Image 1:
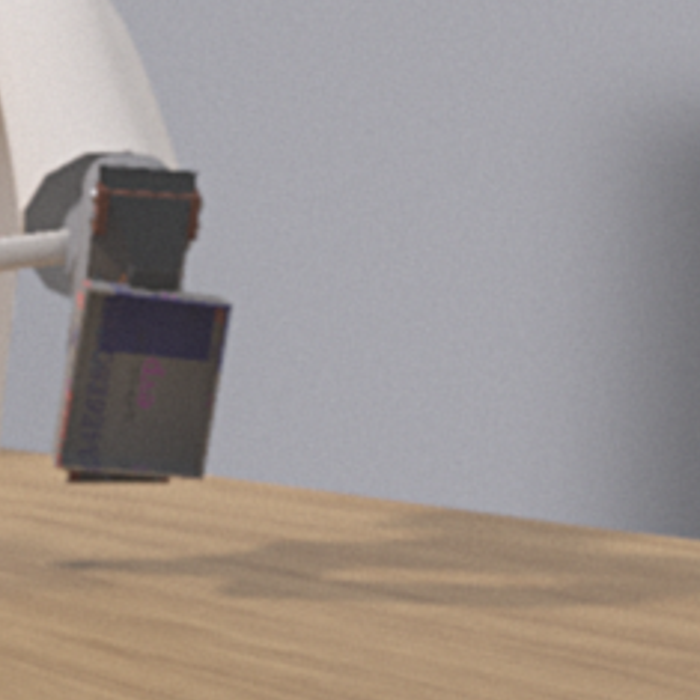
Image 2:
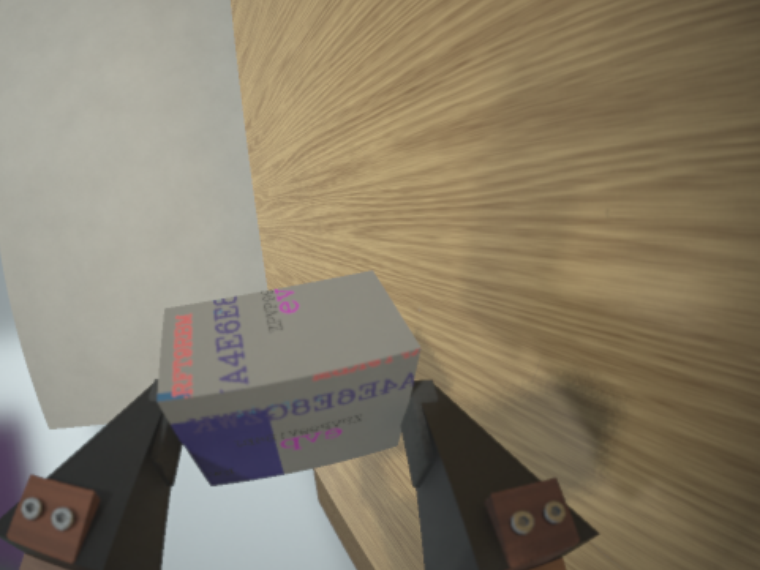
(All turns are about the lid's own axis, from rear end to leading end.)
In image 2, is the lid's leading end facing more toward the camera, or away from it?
away
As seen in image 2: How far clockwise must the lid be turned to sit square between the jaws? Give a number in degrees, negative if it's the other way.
4
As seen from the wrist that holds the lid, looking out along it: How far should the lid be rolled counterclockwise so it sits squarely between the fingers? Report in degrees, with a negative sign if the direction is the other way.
-4
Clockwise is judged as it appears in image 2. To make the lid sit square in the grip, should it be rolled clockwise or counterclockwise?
clockwise
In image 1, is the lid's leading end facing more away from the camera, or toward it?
toward
